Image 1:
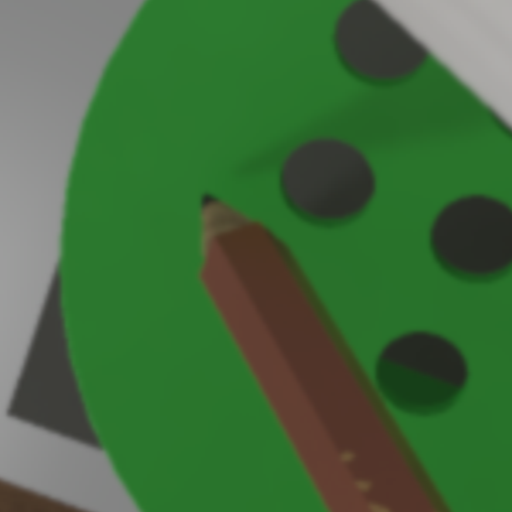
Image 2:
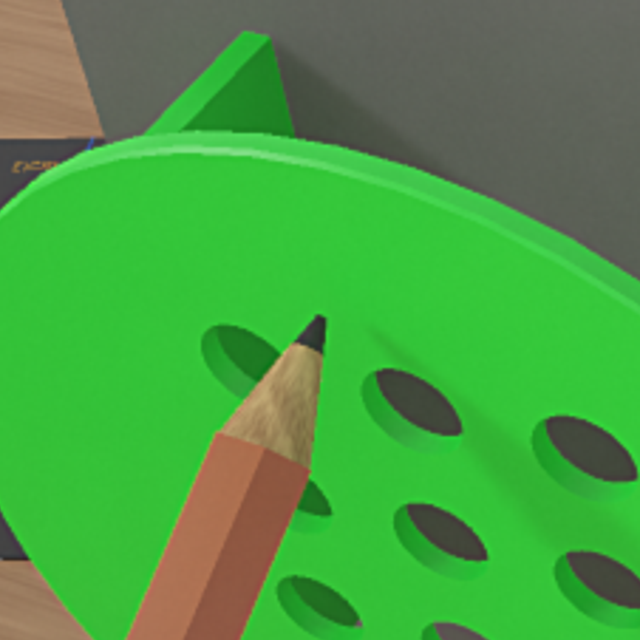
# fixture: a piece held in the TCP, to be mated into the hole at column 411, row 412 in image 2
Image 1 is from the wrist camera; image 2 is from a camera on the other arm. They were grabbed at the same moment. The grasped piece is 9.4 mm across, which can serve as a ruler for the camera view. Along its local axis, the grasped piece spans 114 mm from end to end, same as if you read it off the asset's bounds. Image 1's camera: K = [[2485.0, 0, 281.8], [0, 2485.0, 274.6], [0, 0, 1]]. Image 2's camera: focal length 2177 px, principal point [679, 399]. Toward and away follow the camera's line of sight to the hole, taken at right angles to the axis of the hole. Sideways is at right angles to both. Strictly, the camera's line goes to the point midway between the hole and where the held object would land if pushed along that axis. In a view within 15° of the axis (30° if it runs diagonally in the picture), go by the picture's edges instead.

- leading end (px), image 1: [206, 197]
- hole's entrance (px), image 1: [327, 183]
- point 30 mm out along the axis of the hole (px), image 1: [290, 299]
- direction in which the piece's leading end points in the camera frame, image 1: [-0.32, -0.53, 0.78]
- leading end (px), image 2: [322, 316]
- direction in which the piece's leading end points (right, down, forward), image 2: [0.35, -0.91, 0.22]
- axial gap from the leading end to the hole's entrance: 2.0 mm
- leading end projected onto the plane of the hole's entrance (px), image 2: [334, 301]
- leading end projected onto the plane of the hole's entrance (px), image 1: [209, 190]

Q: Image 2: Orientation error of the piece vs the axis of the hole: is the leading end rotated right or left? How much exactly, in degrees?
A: left, 15 degrees

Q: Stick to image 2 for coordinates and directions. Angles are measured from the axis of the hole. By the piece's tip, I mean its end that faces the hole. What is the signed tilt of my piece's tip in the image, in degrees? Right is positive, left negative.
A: -15°

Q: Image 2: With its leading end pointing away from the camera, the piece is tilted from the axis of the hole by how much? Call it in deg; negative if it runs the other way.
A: -24

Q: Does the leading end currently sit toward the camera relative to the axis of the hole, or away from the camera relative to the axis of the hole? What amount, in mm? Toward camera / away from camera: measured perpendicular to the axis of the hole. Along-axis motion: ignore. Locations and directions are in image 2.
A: toward, 6.0 mm

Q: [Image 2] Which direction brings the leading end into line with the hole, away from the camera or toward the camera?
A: away

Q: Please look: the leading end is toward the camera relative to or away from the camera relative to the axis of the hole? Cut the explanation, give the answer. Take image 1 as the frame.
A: away

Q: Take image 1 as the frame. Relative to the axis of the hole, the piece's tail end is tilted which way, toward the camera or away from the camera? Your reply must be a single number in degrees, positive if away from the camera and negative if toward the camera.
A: +2

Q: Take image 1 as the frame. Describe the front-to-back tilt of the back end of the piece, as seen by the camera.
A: Leaning away from the camera
